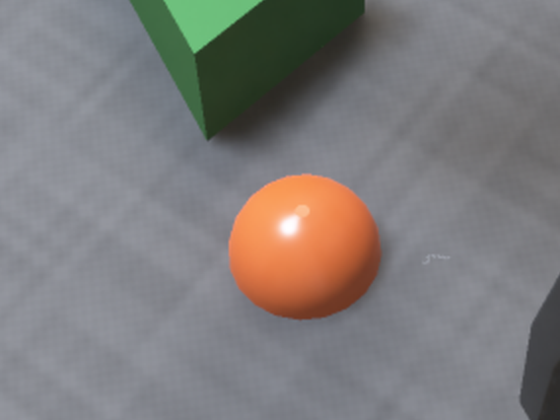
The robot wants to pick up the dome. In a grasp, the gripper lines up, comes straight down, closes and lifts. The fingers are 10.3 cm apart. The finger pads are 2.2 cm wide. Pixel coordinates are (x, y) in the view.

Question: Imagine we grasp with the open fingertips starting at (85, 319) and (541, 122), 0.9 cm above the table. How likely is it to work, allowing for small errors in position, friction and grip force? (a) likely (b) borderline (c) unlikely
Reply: b
